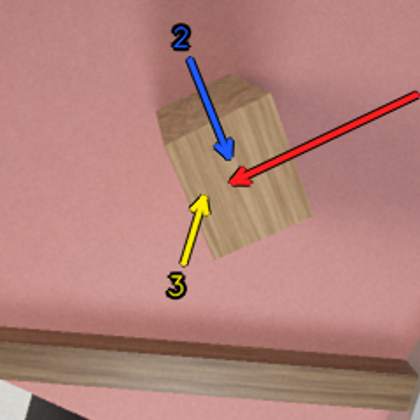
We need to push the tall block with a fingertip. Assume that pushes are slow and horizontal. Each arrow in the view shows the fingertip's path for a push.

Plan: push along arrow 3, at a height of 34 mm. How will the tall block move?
It slides along with almost no turn.

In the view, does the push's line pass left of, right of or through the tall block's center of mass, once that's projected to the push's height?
Through it
